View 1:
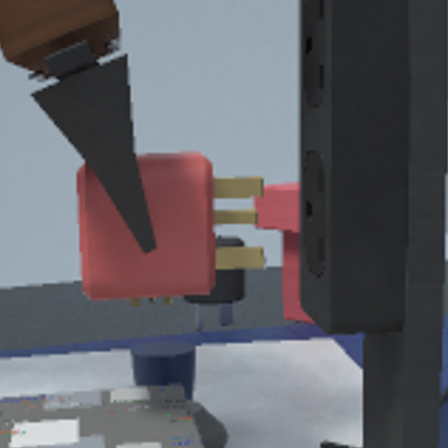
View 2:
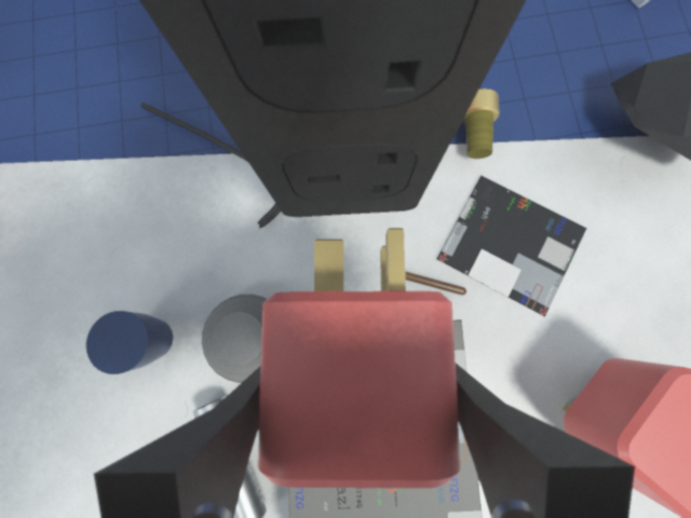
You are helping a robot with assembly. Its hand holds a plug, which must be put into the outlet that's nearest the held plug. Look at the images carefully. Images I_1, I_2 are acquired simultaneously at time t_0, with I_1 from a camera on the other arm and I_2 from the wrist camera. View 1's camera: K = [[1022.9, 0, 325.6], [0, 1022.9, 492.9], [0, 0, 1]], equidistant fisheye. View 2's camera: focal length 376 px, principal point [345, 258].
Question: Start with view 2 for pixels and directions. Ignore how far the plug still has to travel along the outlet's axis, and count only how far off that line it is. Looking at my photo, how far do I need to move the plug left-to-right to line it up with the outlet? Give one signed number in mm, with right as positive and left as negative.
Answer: -1 mm
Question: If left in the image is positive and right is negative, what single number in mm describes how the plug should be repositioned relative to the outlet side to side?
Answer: +1 mm
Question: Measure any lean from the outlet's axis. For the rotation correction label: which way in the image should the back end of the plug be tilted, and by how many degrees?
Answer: Right, 3°
